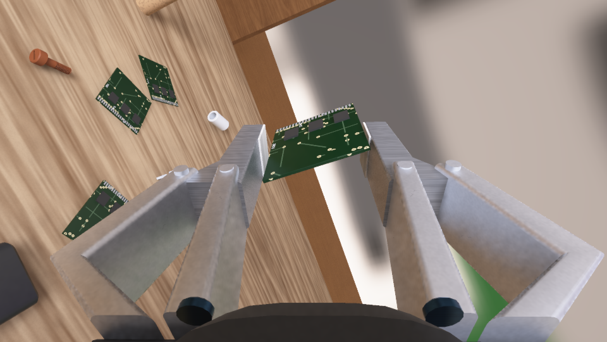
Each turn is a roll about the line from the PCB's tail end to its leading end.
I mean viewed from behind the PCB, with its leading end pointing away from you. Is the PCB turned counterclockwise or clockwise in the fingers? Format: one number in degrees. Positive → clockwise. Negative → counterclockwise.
-18.8

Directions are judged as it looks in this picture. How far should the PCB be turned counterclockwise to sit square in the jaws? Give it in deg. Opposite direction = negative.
-18.8

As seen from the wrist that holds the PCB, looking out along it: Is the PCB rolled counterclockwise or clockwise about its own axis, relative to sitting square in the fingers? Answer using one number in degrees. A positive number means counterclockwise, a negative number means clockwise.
+18.8

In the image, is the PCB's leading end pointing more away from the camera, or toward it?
away
